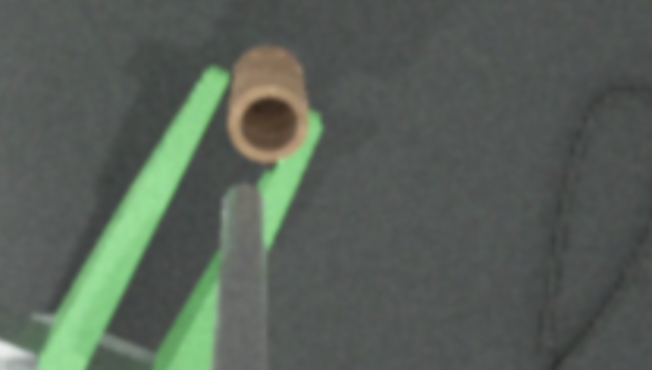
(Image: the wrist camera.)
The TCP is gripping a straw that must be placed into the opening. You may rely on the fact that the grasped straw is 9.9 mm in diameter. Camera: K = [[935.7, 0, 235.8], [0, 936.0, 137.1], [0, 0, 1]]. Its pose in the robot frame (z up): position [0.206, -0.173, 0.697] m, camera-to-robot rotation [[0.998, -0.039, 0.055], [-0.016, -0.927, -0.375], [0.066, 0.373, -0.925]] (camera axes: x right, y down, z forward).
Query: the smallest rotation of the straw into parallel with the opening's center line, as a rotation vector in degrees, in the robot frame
[0, 0, 0]
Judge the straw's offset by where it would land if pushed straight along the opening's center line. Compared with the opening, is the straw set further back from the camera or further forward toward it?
Further back
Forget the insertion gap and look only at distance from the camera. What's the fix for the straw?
Move it toward the camera.
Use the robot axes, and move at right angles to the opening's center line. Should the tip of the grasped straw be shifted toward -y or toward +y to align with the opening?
+y
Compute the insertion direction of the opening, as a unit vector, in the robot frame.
[0.09, -0.02, -1.00]
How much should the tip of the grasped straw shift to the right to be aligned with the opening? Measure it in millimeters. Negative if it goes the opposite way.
6.1
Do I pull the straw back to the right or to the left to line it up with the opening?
right
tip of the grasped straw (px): (244, 202)
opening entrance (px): (269, 124)
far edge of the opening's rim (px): (269, 152)
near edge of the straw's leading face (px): (244, 183)
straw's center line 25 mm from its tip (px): (242, 250)
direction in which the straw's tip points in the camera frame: [0.02, -0.35, 0.93]
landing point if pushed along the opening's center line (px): (245, 165)
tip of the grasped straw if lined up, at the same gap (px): (270, 158)
